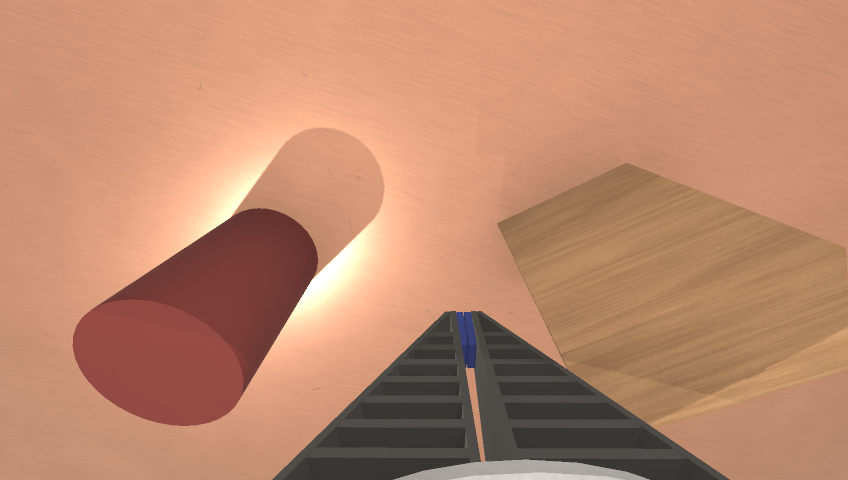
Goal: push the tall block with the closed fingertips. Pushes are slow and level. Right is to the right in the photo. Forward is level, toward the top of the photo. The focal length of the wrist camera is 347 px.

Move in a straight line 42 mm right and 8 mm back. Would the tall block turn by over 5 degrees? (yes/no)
yes
